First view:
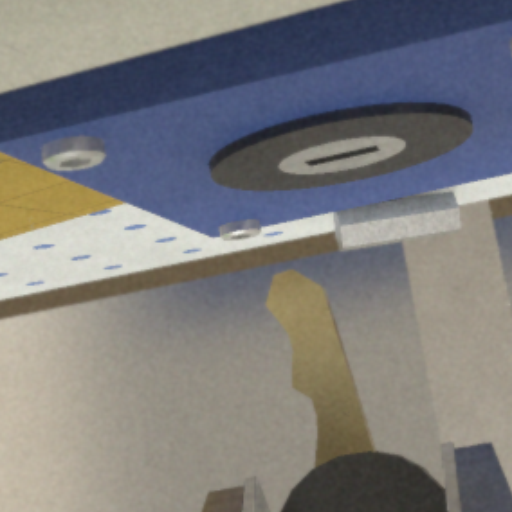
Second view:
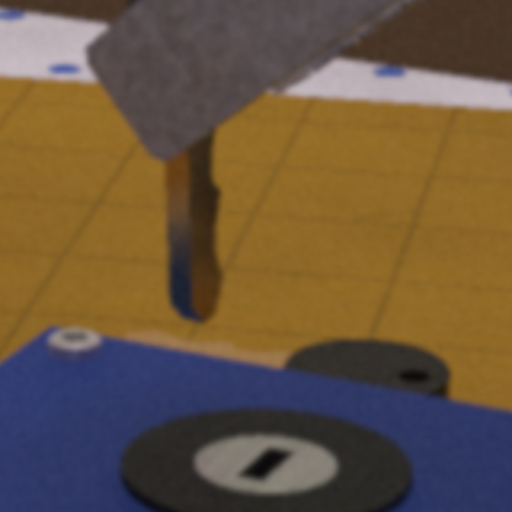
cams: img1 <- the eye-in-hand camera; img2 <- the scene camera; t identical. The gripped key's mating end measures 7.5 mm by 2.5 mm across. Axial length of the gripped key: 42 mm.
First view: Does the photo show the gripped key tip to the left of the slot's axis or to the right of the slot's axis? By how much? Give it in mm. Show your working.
Tip at (285, 273), slot at (342, 155)
Gap along the axis ≈ 9.2 mm
Pushed straight in, it lands at (271, 196)
Its miss has a component of 76.5 px to the left
Scale that way ≈ 9.09 px/mm
Offset = 76.5 / 9.09 = 8.4 mm
Final answer: left, 8.4 mm

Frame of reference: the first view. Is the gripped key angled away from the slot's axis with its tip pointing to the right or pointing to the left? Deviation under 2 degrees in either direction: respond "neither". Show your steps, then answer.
Tip at (285, 273)
20 mm back along its center line: (337, 442)
If it were straight, that would be at (315, 447)
The difference has a component of 22.6 px to the right
At about 8.98 px/mm, that's 22.6 / 8.98 = 2.5 mm
Its back end leans asin(2.5 / 20) = 7° that way, so its tip points to the left
Final answer: left

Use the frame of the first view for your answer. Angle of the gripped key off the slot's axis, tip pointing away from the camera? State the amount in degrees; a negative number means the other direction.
2

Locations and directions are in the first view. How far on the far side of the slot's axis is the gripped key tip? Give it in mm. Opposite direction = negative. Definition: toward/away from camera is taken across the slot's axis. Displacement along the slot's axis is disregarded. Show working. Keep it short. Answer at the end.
The first view: tip at (285, 273), slot at (342, 155)
The second view: tip at (198, 316), slot at (265, 464)
Let g be the gap along the axis, d the offset away from the first view's camera, and s the offset to the right in the first view
s ≈ -8.4 mm
In the first view it looks 12.1 mm out along the axis: 0.97 g + 0.23 d + 0.01 s = 12.1
In the second view it looks -7.0 mm across the axis (right is positive): -0.83 d - 0.56 s = -7.0
Solving: g = 9.2 mm, d = 14.1 mm
Final answer: 14.1
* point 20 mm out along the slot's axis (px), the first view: (377, 344)
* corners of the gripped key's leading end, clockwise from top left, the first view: (273, 275), (292, 268), (296, 271), (278, 277)
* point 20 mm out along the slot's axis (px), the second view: (271, 266)
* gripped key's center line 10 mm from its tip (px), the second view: (196, 225)
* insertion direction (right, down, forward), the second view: [0.01, 0.93, 0.35]
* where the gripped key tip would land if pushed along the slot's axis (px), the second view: (197, 402)
